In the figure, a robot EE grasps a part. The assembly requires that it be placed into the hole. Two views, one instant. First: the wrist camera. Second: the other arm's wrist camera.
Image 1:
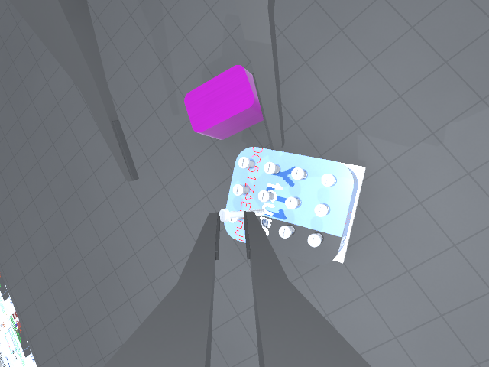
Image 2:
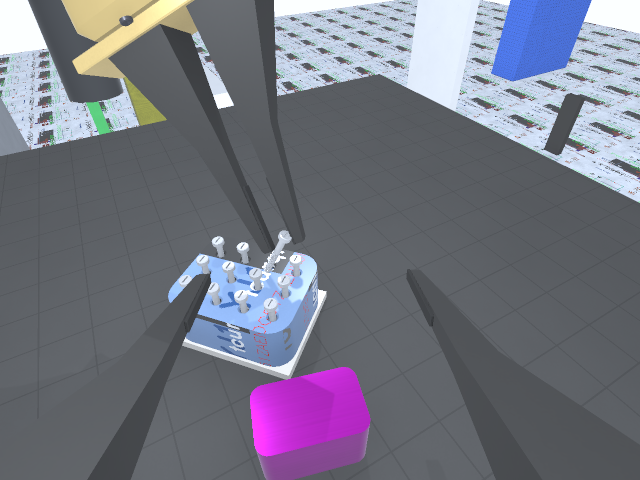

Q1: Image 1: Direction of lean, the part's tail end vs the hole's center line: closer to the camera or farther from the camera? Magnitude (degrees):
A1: farther, 25°

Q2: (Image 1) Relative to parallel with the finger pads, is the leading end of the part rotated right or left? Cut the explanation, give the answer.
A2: right

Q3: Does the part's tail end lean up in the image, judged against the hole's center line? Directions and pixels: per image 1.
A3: yes

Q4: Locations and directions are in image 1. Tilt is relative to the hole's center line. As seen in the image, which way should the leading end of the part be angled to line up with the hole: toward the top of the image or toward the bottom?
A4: top

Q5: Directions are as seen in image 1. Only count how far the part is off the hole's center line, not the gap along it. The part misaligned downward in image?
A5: No

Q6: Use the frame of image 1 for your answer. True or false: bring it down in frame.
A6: True

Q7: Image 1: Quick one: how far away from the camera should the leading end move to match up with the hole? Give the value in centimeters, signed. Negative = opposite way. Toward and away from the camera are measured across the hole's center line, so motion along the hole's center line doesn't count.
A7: 0.16
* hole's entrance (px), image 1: [263, 222]
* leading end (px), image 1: [263, 212]
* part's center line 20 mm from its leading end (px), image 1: [231, 214]
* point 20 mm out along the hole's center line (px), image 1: [248, 226]
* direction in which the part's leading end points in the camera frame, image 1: [0.76, -0.01, 0.64]
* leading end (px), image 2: [267, 270]
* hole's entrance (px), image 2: [270, 265]
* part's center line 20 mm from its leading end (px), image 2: [282, 242]
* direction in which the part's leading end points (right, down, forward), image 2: [-0.41, 0.66, 0.63]
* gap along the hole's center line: 0.22 cm
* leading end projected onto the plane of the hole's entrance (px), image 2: [267, 273]
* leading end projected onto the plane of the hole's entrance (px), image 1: [264, 211]
